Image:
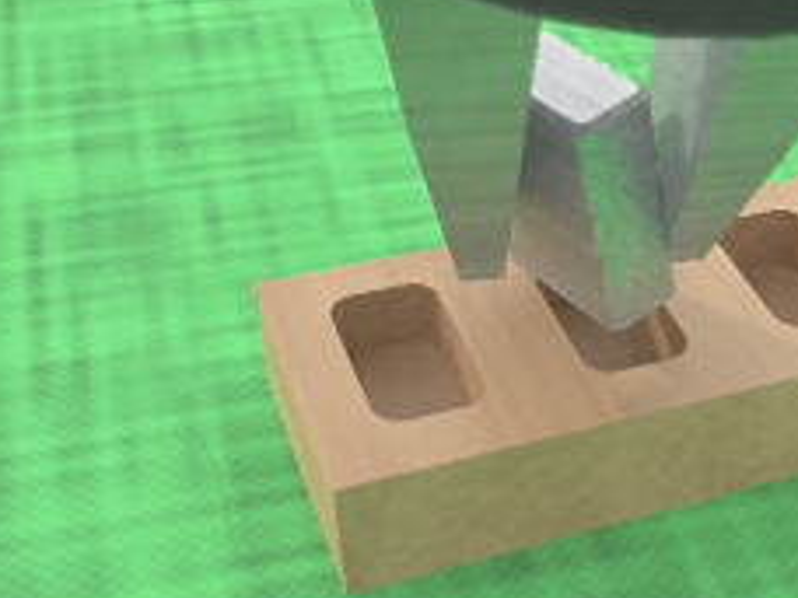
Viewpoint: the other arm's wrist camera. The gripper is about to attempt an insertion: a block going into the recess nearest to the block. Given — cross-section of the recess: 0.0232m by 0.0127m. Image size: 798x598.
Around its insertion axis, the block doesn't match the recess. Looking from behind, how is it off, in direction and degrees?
Counter-clockwise by 19°

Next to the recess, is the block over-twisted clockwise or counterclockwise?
counterclockwise

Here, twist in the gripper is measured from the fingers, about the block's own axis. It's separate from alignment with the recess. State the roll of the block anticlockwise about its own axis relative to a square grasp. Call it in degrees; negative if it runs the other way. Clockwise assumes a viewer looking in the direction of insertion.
30

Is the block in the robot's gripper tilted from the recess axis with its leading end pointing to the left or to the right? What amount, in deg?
right, 9°

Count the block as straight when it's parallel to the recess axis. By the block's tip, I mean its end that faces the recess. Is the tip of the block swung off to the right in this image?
Yes.

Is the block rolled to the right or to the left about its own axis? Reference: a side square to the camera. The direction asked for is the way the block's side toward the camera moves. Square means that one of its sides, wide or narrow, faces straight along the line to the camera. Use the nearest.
right

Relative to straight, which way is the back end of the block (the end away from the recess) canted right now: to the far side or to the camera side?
Camera side

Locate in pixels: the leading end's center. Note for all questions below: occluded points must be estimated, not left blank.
(591, 276)

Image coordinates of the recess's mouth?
(607, 305)

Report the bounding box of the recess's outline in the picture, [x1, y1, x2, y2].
[521, 240, 697, 377]

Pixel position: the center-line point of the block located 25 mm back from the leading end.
(557, 96)

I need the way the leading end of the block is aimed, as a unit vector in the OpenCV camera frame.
[0.09, 0.67, 0.74]

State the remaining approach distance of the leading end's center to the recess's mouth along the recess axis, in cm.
0.3 cm

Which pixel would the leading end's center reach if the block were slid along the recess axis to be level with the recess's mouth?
(591, 300)

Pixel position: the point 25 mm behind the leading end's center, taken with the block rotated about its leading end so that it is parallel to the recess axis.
(594, 81)
